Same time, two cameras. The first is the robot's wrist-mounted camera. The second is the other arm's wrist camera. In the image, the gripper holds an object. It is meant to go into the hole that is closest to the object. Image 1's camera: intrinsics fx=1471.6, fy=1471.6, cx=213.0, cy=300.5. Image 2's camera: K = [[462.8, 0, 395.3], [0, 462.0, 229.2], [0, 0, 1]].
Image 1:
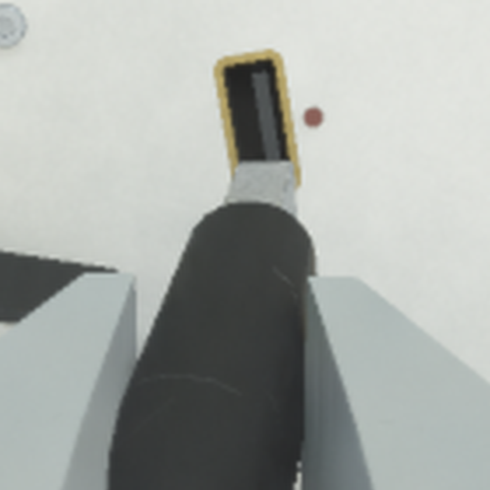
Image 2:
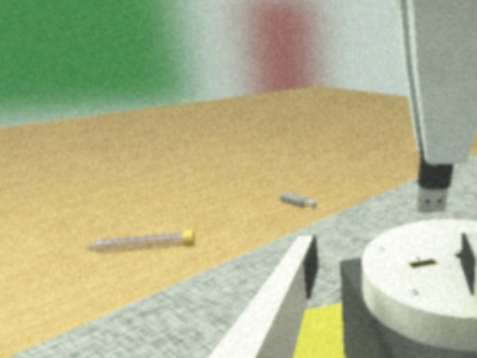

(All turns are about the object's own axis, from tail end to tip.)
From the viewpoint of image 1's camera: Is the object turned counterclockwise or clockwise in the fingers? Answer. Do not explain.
Counterclockwise
